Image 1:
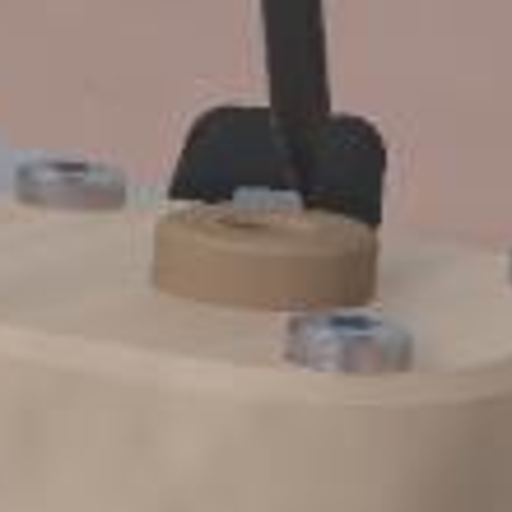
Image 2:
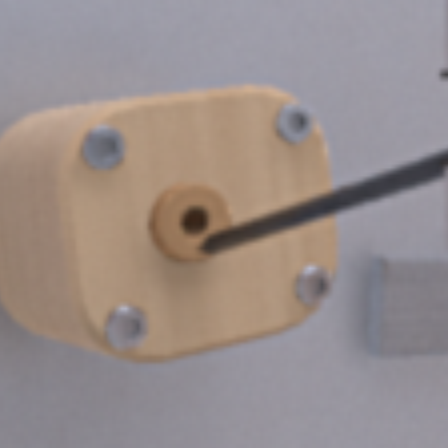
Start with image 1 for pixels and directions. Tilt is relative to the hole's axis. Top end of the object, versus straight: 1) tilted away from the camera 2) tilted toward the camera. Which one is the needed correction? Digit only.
1

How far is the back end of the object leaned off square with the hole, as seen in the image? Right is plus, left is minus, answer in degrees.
-9°

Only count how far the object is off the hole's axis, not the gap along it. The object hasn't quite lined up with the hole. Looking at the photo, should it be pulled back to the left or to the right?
It should be pulled back to the left.

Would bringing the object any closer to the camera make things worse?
No

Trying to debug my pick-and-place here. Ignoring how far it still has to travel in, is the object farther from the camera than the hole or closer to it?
Farther

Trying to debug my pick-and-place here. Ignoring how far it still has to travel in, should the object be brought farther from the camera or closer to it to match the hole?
Closer
